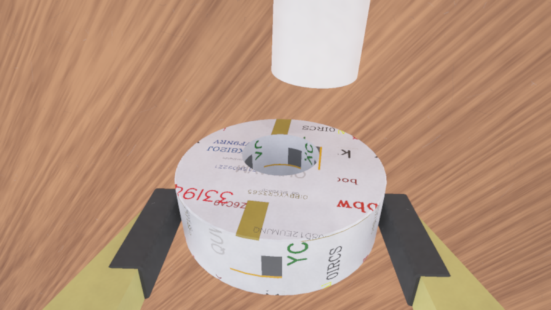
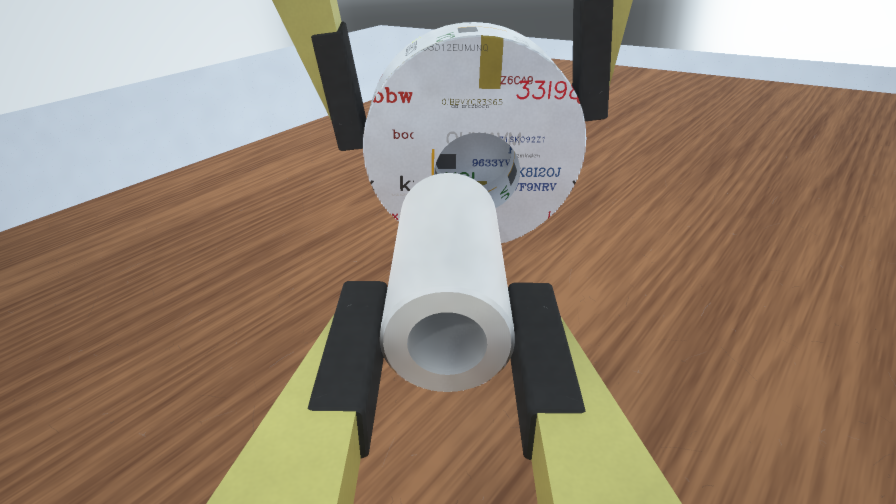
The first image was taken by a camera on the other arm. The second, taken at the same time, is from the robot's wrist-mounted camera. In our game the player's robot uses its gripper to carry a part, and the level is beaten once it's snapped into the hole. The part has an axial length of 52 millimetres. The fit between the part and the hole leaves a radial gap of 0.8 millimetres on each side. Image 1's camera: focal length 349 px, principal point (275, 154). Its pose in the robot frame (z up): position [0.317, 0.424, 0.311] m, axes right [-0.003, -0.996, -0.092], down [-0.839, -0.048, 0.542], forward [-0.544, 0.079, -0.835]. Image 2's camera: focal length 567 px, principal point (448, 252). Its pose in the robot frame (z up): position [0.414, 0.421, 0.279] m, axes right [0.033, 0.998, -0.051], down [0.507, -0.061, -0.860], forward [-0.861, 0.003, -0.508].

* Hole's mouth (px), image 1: (280, 153)
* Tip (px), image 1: (314, 71)
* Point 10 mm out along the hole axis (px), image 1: (280, 127)
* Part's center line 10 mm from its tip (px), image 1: (317, 36)
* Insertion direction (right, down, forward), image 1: [0.00, 0.84, 0.54]
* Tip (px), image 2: (448, 217)
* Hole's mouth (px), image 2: (477, 174)
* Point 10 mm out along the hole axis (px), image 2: (479, 187)
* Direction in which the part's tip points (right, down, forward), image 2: [0.01, -0.51, 0.86]
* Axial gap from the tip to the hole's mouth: 29.6 mm
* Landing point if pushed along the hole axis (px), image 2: (445, 172)
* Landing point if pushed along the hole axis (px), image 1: (309, 156)
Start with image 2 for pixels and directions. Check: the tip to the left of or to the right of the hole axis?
Left
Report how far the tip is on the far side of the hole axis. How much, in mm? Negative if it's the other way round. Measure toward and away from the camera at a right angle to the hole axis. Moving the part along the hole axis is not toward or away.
-2.0
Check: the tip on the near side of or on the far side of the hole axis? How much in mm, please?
2.0 mm to the near side
